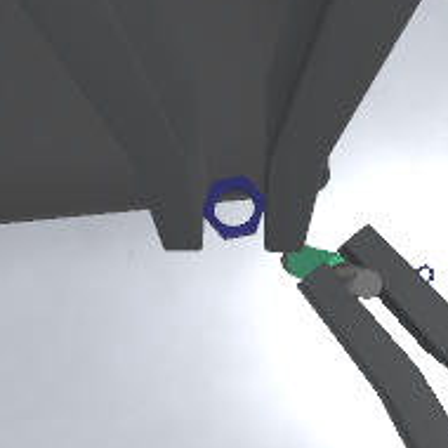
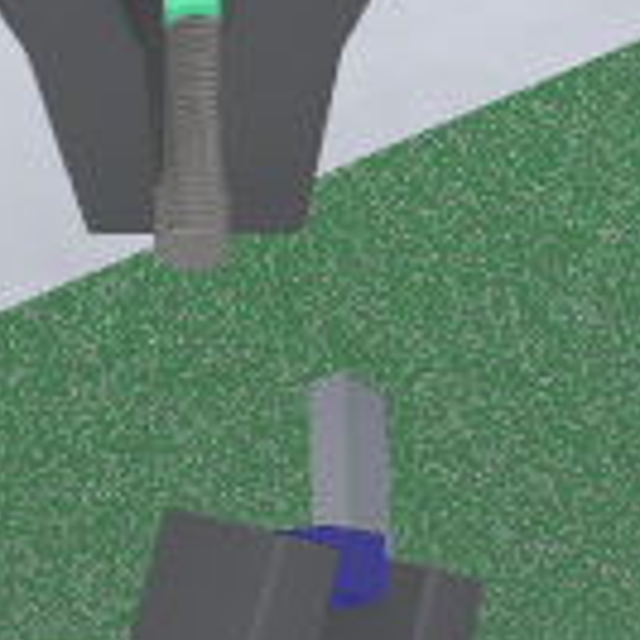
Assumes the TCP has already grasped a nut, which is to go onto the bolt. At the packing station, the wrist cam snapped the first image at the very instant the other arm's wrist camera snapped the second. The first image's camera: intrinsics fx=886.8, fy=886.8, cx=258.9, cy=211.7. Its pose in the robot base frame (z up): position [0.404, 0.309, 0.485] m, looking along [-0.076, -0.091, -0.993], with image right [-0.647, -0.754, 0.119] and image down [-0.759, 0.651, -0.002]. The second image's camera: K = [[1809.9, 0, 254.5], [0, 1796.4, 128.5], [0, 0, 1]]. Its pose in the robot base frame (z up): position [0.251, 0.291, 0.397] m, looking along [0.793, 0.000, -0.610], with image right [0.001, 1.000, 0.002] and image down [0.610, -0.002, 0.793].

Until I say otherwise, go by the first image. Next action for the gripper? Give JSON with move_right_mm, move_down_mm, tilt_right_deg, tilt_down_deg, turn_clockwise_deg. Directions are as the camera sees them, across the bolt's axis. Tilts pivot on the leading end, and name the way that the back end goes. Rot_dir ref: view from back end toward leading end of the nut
{"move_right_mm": 26.6, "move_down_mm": 14.1, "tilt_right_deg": 8, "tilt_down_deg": 11, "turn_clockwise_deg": 0}

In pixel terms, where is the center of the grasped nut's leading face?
(234, 210)

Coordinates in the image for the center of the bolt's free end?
(367, 284)

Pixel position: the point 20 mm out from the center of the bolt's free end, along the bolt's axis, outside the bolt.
(397, 295)

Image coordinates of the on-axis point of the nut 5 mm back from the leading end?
(233, 205)

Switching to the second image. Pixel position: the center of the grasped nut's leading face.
(326, 539)

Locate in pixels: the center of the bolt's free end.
(191, 252)

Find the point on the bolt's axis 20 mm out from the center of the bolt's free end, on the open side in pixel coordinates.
(185, 484)

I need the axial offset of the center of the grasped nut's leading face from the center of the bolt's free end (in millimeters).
10.8 mm

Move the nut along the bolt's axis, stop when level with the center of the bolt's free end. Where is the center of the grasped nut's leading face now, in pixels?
(323, 428)

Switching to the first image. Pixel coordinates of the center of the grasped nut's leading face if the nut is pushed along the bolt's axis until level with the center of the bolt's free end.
(228, 210)
